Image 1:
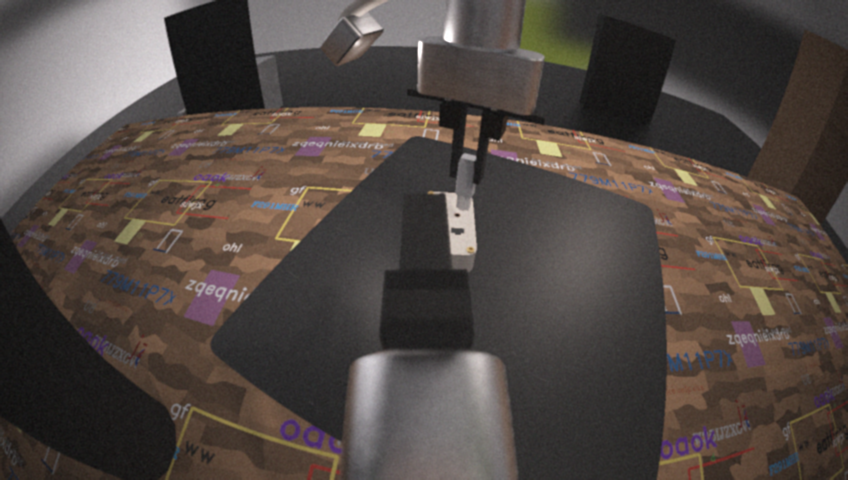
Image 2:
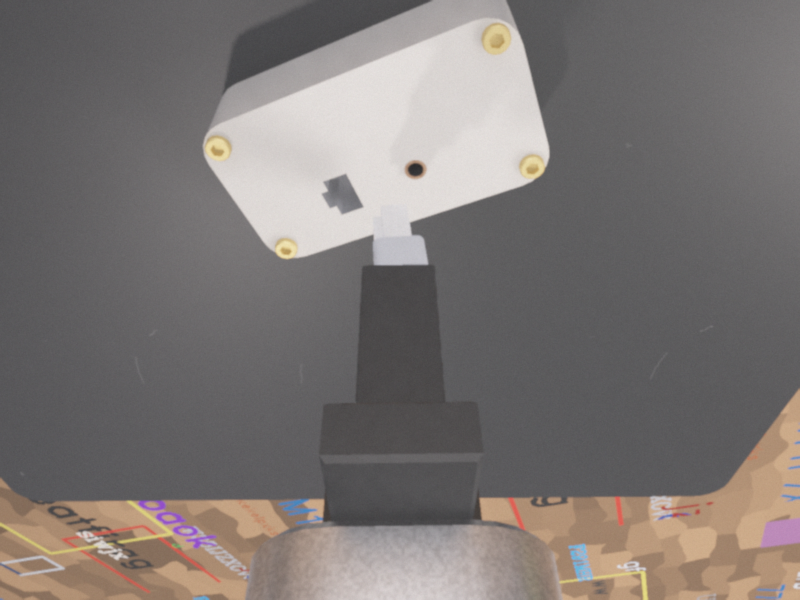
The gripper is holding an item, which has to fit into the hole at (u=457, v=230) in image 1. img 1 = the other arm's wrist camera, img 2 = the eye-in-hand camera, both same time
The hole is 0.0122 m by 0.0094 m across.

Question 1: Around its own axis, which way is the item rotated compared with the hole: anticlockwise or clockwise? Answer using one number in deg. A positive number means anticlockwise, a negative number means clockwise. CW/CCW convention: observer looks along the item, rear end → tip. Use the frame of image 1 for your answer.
-21
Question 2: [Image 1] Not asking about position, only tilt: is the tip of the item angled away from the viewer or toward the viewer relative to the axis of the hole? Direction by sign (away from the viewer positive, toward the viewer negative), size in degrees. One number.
-4
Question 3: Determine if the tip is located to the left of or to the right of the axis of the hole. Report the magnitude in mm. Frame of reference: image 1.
2 mm right
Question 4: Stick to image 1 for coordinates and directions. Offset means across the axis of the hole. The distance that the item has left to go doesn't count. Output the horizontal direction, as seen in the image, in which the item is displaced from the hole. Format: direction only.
right
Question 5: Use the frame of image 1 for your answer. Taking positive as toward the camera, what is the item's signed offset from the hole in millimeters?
-14 mm
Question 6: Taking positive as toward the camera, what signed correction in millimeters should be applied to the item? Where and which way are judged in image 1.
+14 mm
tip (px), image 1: (463, 207)
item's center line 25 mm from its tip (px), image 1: (466, 183)
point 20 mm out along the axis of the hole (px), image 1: (460, 213)
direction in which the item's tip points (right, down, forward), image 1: [-0.04, 0.76, 0.64]
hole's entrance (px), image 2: (343, 194)
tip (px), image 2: (394, 222)
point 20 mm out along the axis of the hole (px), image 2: (339, 239)
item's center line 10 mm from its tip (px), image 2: (396, 246)
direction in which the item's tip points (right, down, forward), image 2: [-0.07, -0.69, 0.72]
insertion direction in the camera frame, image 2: [-0.01, -0.71, 0.71]
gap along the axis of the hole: 16 mm
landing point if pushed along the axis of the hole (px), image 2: (393, 189)
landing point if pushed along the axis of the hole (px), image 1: (461, 220)
